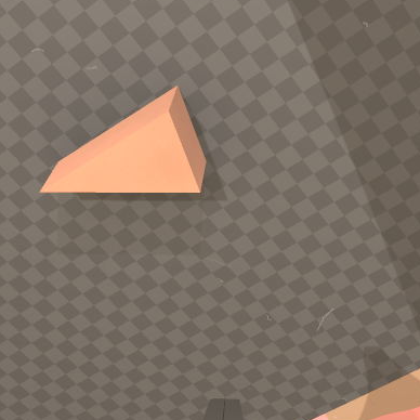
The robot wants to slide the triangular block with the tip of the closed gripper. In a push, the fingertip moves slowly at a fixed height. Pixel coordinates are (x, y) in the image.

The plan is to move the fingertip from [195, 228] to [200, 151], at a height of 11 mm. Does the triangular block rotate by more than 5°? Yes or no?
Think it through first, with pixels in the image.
In the image, it goes mostly up.
The center of mass is at [141, 151].
The push's line passes right of the center of mass.
Pushing up, right of the center of mass, turns it counterclockwise.
Answer: Yes
